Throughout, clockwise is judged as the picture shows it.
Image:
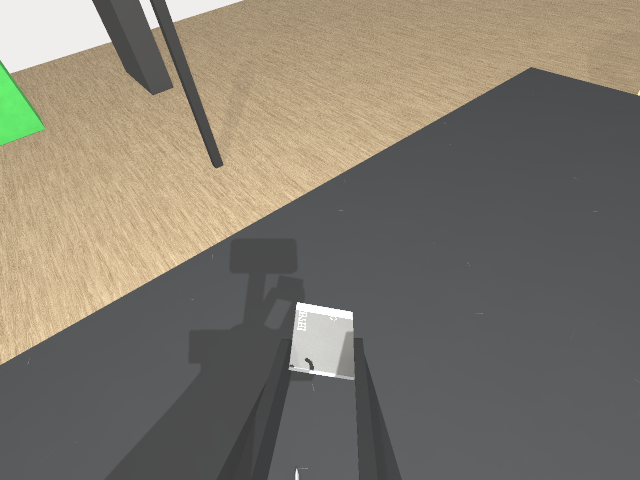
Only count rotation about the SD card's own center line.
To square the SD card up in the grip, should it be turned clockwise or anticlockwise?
anticlockwise
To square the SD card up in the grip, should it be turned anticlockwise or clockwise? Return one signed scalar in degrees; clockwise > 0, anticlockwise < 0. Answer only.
-16
